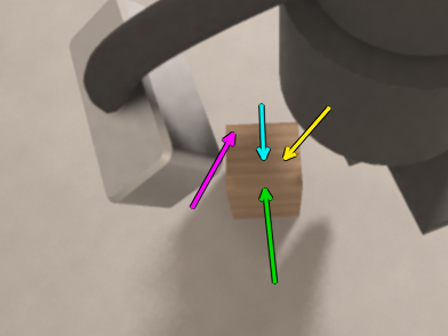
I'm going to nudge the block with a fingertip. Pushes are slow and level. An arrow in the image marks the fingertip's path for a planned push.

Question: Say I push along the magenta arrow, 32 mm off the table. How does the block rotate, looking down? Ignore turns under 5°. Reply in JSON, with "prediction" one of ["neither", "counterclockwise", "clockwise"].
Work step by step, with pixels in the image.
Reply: The push goes from (192, 206) to (232, 134).
In the image, it goes mostly up.
The center of mass is at (264, 172). Projected to the push's height, it's at (263, 161).
The push's line passes left of the center of mass.
Pushing up, left of the center of mass, turns it clockwise.
Answer: {"prediction": "clockwise"}
